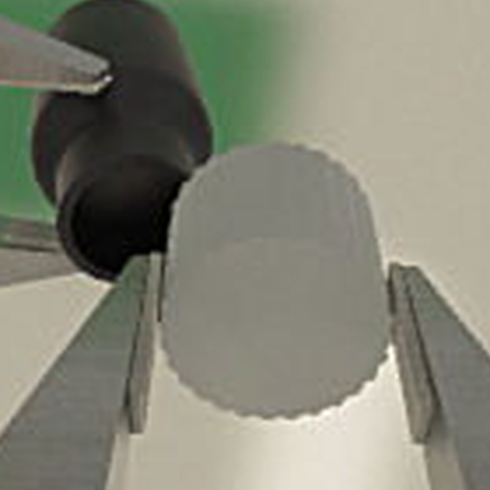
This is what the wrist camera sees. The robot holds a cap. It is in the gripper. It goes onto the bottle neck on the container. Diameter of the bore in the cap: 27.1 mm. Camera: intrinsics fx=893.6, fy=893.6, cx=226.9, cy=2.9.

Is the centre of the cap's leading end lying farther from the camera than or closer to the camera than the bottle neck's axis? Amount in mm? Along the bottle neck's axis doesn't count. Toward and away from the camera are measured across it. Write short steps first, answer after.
Leading end at (271, 227), bottle neck at (131, 222)
Gap along the axis ≈ 16.7 mm
Pushed straight on, it lands at (251, 175)
Its miss has a component of 13.6 px closer to the camera
Scale that way ≈ 5.19 px/mm
Offset = 13.6 / 5.19 = 2.6 mm
Final answer: 2.6 mm closer
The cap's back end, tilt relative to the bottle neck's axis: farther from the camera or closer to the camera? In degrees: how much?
3° farther
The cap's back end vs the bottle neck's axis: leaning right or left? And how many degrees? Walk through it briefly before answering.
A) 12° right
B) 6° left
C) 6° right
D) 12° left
Leading end at (271, 227)
20 mm back along its center line: (274, 320)
If it were straight, that would be at (303, 307)
The difference has a component of 30.7 px left
At about 7.55 px/mm, that's 30.7 / 7.55 = 4.1 mm
Its back end leans asin(4.1 / 20) = 12° that way, so its leading end points right
Final answer: D
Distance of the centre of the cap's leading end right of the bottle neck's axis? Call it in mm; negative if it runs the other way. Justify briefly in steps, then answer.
Leading end at (271, 227), bottle neck at (131, 222)
Gap along the axis ≈ 16.7 mm
Pushed straight on, it lands at (251, 175)
Its miss has a component of 127.4 px right
Scale that way ≈ 5.91 px/mm
Offset = 127.4 / 5.91 = 21.6 mm
Final answer: 21.6
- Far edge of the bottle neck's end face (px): (148, 281)
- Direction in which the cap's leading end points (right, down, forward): [0.03, -0.39, 0.92]
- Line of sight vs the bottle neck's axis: 31°
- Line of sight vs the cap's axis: 37°
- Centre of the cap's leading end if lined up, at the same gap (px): (138, 279)
